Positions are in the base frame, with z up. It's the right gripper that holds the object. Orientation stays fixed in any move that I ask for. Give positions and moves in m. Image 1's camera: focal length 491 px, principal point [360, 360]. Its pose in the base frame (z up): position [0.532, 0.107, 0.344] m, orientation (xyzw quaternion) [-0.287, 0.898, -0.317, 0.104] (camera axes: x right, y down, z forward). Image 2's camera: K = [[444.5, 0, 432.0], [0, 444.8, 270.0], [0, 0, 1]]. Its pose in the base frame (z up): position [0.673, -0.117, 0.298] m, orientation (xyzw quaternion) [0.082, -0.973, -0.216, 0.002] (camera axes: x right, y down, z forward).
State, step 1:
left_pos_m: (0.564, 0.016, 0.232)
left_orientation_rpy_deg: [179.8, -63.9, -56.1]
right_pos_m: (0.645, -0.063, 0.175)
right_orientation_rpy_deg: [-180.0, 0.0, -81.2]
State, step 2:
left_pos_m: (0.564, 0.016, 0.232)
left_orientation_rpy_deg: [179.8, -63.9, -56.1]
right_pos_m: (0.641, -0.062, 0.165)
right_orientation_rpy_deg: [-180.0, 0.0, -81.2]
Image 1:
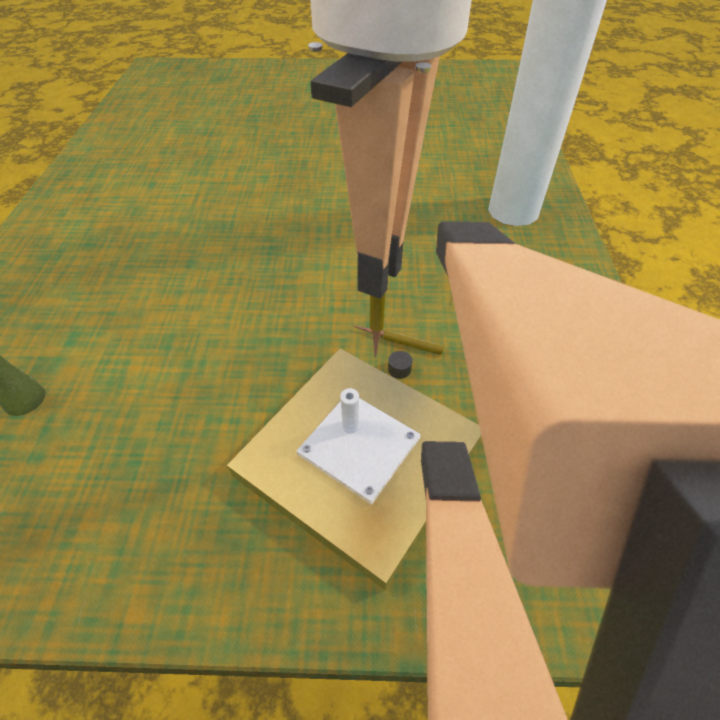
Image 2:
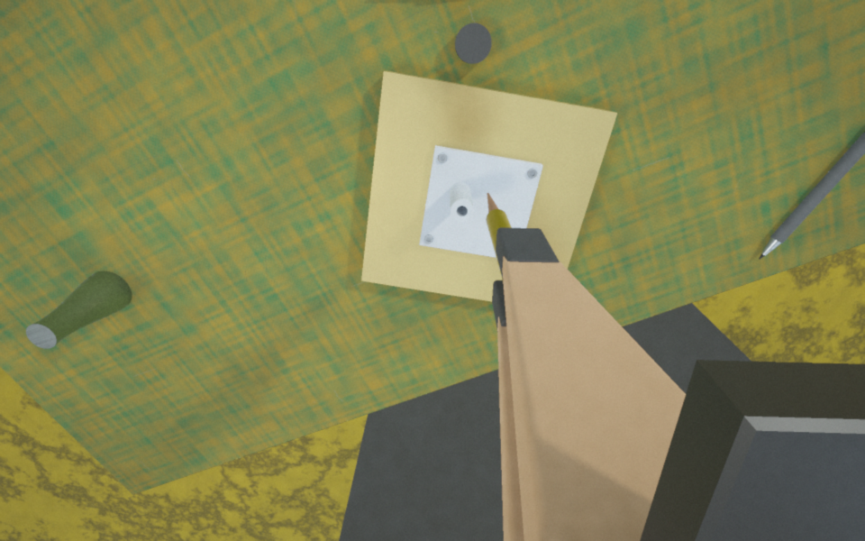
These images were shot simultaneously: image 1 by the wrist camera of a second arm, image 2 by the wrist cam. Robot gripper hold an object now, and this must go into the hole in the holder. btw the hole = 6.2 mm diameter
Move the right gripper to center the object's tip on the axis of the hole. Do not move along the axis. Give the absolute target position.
(0.649, -0.043, 0.165)

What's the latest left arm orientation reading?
[179.8, -63.9, -56.1]

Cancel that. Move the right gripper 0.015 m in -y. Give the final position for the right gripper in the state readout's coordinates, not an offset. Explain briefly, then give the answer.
Now at (0.641, -0.062, 0.165)
Move by (0.000, -0.015, 0.000)
x: 0.641 + 0.000 = 0.641
y: -0.062 - 0.015 = -0.077
z: 0.165 + 0.000 = 0.165
Answer: (0.641, -0.077, 0.165)
